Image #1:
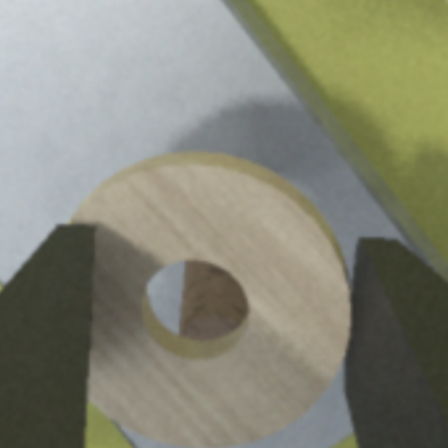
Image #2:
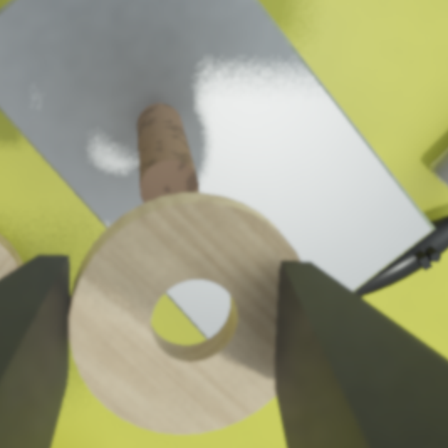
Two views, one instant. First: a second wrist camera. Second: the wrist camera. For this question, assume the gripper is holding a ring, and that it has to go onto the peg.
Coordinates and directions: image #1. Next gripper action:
Swing the ring's rear end 4 deg right and 2 deg closer to the camera, pivoting on its leading end. Shift the ring 1.9 mm right and 11.7 mm farther from the camera. Then slide it straight on.
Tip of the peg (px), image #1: [215, 350]
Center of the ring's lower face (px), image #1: [199, 292]
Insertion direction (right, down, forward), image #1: [0.07, -0.21, 0.97]
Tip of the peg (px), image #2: [169, 189]
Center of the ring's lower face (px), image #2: [189, 305]
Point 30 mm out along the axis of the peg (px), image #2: [185, 285]
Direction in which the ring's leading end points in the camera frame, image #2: [-0.16, -0.17, 0.97]
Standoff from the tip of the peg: 11.9 mm
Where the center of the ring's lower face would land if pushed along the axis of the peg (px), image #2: [182, 266]
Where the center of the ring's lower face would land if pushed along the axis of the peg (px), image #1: [202, 251]
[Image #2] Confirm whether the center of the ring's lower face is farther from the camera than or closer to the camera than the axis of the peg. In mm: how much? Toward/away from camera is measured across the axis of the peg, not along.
11.8 mm farther
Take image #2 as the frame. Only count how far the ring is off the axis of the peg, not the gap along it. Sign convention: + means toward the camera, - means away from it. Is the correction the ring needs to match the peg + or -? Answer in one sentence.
The correction is +.
